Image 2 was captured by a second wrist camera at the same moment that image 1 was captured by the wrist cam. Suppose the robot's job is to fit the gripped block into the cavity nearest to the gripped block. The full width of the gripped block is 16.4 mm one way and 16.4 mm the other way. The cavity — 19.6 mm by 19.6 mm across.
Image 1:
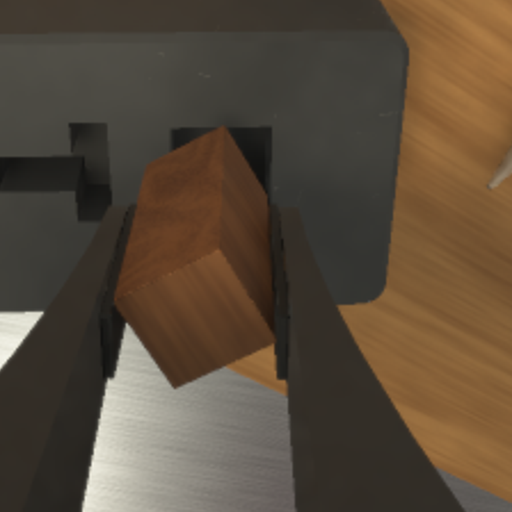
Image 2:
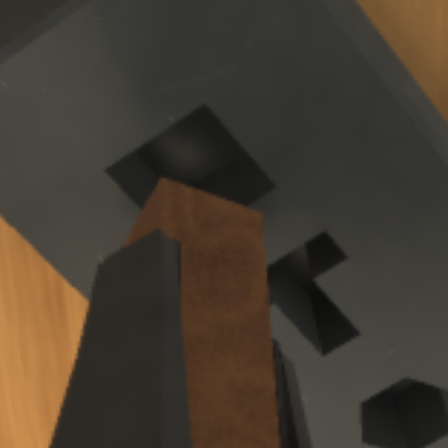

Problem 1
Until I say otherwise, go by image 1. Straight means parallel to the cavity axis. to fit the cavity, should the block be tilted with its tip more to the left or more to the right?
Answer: left
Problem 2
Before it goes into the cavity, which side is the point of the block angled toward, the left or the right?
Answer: It's angled toward the right.
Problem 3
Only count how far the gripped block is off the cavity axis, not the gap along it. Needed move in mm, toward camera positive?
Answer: -3.0 mm
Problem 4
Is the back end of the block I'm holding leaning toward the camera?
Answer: Yes.
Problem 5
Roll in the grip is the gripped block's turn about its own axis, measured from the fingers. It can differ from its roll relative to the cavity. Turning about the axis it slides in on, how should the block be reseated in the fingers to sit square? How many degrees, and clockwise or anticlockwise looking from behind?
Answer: 29 degrees clockwise
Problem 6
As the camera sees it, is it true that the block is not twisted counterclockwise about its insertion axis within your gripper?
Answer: No
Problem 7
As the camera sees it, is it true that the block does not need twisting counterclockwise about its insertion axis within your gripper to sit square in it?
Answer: Yes
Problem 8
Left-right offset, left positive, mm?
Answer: 2.7 mm
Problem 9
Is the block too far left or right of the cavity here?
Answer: left
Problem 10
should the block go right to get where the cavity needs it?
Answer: yes
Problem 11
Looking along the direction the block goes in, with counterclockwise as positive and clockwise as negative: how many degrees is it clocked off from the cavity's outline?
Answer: 29°
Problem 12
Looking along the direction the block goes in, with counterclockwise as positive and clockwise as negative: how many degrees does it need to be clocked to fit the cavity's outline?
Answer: -29°
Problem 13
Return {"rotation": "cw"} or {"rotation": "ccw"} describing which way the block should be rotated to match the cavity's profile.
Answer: {"rotation": "cw"}
